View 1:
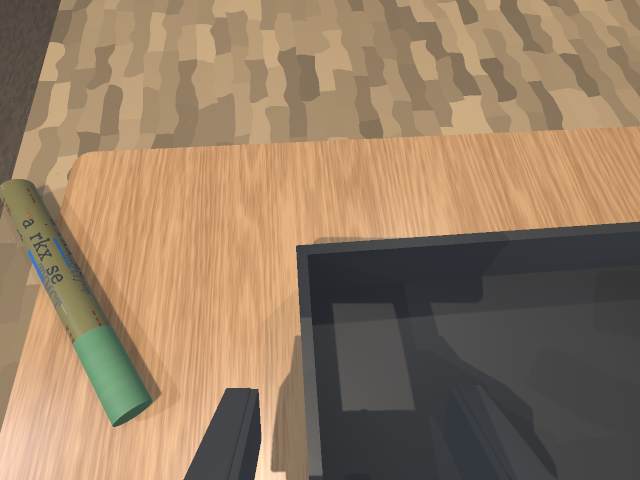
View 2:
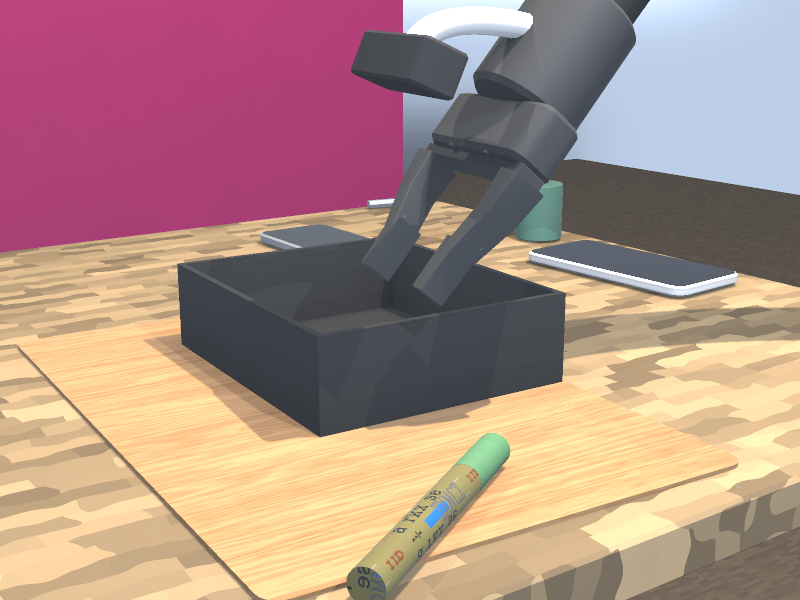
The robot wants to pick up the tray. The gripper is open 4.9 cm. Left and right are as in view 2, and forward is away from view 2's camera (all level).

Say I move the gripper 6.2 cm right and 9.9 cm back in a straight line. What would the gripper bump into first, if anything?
Nothing
